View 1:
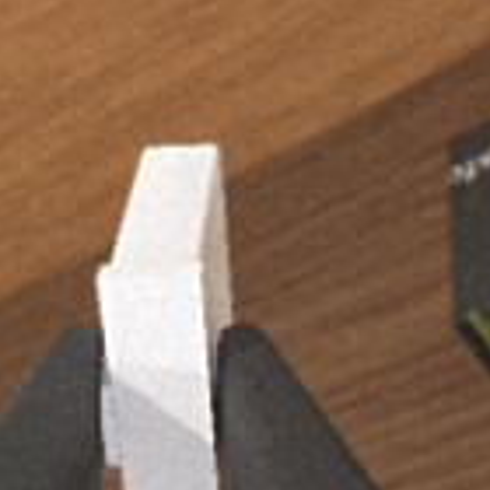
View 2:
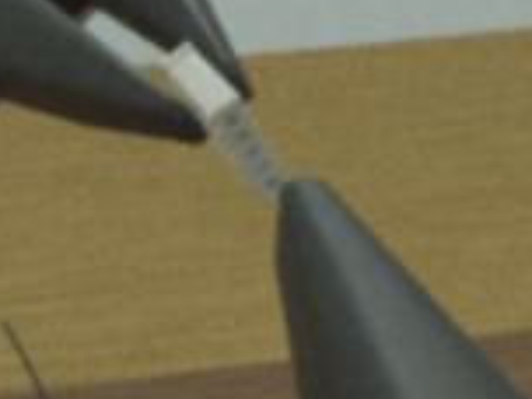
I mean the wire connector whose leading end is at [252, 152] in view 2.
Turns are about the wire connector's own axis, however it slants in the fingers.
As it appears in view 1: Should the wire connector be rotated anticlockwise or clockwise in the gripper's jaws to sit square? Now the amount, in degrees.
5 degrees clockwise

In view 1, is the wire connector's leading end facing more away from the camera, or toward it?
away

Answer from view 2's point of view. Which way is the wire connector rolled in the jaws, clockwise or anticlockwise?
clockwise

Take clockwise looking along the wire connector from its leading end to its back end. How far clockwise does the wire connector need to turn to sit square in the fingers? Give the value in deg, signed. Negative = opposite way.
-5

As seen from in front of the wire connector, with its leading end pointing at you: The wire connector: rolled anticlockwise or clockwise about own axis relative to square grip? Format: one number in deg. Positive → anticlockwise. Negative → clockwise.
-5
